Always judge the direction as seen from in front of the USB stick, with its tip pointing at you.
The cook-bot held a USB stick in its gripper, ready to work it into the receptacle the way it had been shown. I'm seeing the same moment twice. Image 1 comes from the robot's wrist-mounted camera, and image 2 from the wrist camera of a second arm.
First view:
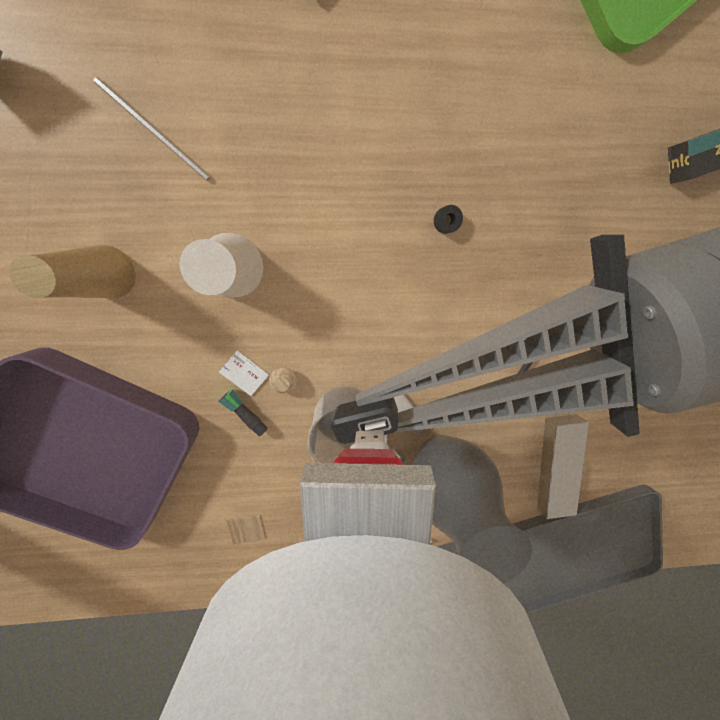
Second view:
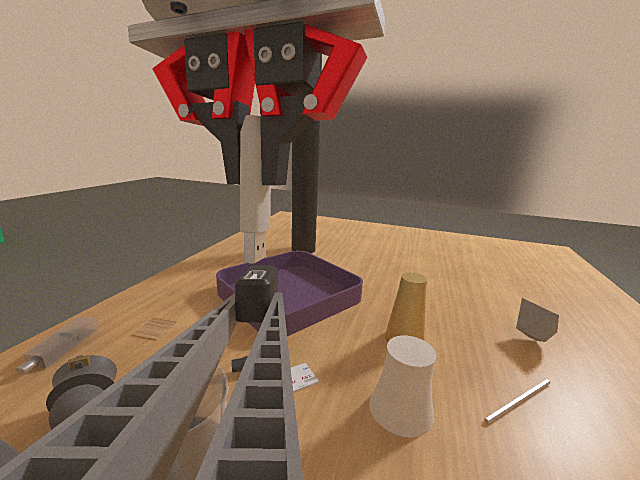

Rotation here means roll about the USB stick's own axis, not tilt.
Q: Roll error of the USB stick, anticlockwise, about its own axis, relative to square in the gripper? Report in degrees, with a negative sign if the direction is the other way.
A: -6

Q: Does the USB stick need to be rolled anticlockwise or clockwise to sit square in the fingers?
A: anticlockwise

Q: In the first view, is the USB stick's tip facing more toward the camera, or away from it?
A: away
